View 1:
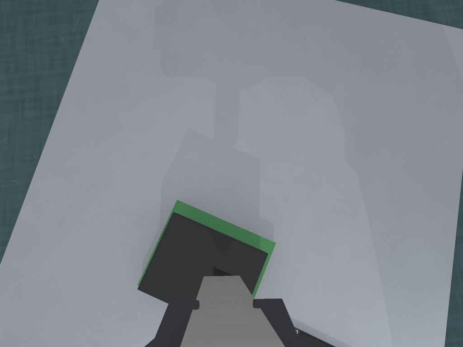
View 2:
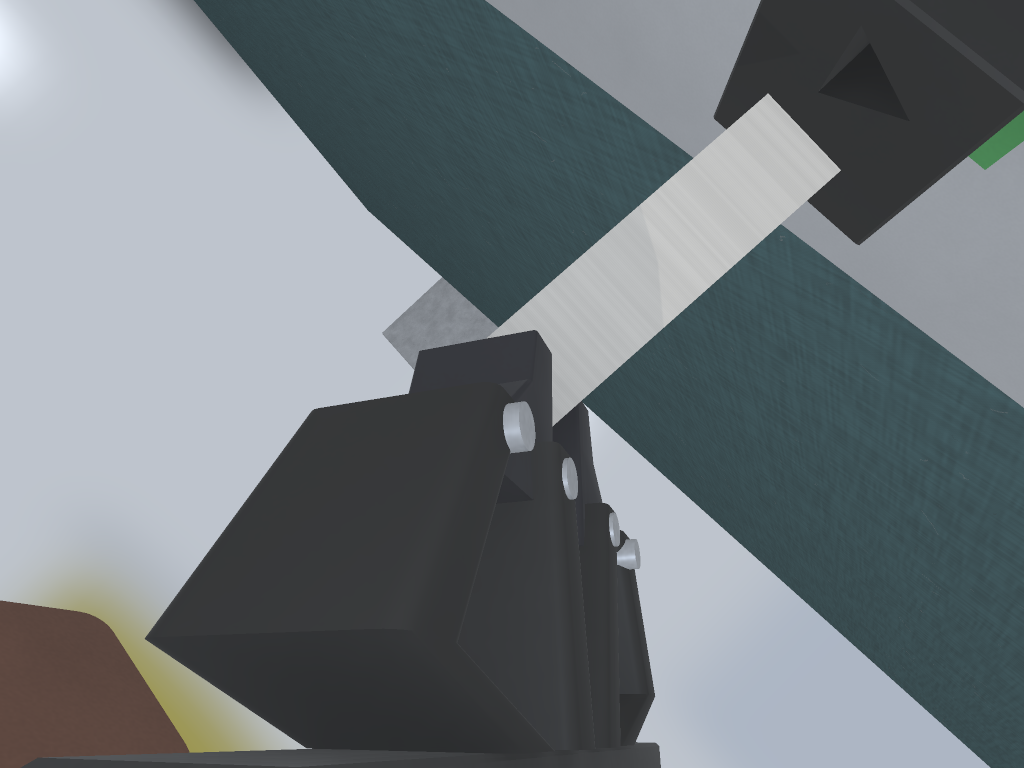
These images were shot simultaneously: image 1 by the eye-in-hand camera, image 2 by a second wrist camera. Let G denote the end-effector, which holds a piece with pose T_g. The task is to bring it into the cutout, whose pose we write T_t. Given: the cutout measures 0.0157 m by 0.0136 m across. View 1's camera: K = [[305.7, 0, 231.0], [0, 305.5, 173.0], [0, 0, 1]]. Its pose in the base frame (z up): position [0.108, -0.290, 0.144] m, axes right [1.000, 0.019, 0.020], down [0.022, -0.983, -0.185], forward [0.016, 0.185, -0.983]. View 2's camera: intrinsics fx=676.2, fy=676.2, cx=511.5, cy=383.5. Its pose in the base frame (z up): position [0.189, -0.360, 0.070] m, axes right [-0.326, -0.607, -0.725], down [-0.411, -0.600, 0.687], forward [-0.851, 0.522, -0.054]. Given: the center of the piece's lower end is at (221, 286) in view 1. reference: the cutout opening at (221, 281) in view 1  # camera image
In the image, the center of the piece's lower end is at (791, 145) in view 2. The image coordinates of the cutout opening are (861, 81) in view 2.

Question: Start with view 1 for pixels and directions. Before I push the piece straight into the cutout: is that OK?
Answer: Not yet. Roll the piece 24° clockwise, as seen from its rear end. Then slide it straight in.
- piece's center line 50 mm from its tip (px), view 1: (225, 317)
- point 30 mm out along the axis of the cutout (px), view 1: (221, 295)
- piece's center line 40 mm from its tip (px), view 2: (586, 325)
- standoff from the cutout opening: 14 mm
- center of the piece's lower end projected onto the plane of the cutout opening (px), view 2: (860, 80)
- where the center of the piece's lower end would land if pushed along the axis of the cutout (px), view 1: (222, 281)
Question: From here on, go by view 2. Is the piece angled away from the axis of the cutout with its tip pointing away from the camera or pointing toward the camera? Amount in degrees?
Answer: away, 1°
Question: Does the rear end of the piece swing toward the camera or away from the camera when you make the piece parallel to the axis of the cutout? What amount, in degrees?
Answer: away, 1°
